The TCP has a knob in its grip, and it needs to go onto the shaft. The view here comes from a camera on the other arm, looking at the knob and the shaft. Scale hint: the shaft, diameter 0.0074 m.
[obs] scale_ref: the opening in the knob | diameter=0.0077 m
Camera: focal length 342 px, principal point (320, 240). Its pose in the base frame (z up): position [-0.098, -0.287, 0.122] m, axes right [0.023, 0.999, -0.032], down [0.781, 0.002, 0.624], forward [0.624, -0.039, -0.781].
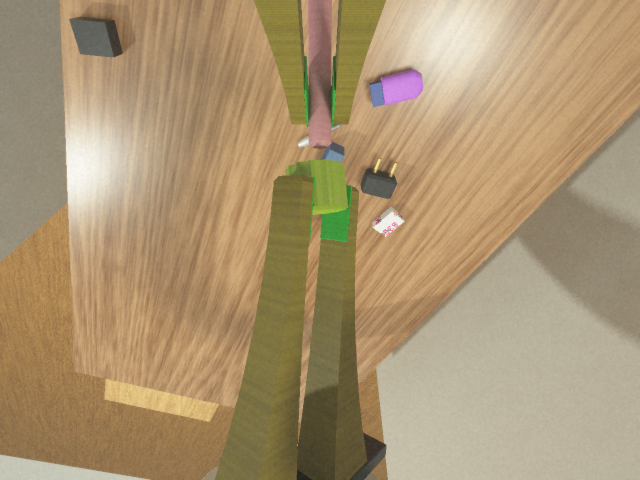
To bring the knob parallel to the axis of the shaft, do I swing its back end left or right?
Left
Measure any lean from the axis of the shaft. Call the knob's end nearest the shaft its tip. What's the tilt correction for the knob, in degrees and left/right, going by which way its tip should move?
5° right
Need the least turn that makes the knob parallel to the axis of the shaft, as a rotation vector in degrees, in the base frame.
[3, 5, -4]
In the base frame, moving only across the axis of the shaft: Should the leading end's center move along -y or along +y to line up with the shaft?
+y
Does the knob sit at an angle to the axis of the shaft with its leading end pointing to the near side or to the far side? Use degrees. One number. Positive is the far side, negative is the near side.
+6
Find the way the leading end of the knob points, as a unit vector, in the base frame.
[-0.74, -0.08, -0.66]
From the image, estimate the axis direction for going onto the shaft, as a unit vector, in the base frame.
[-0.81, 0.00, -0.59]
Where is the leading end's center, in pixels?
(314, 168)
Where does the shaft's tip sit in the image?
(320, 147)
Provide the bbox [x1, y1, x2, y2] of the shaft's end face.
[312, 145, 327, 148]
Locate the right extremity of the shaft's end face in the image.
(327, 147)
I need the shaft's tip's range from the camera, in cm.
11.3 cm
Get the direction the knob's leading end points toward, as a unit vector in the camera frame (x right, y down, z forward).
[-0.08, -1.00, 0.06]
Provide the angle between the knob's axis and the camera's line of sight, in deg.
75
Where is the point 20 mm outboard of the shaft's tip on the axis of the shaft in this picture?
(320, 210)
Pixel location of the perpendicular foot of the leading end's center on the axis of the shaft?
(320, 168)
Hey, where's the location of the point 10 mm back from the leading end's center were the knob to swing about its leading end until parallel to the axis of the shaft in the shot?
(314, 199)
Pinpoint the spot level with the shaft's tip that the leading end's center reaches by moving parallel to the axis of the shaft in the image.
(314, 146)
